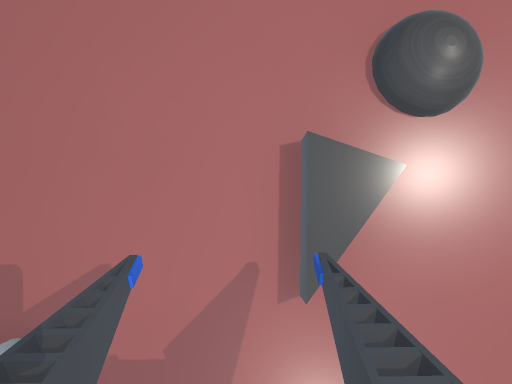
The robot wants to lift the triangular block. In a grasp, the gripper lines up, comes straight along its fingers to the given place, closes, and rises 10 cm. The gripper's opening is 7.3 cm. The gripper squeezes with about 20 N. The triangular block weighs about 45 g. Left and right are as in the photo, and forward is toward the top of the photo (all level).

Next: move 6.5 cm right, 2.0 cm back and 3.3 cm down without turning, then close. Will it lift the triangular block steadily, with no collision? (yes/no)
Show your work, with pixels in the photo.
Open fingertips: (288, 292) and (427, 290)
Their height above the table: 1.4 cm
Way in: clear.
The fingers overlap it by 0.9 cm from their tips.
Width at the pads: 0.3 cm
Once gripped, the pads press on it about 20° from head-on.
Weight: about 45 g
Center of mass: (335, 200)
The pads can hold that.
Answer: yes

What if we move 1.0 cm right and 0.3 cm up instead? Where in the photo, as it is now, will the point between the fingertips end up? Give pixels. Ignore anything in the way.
(251, 260)

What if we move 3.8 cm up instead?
(220, 271)

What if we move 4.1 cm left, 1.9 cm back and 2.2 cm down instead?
(146, 295)

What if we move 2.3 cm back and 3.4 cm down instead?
(232, 297)
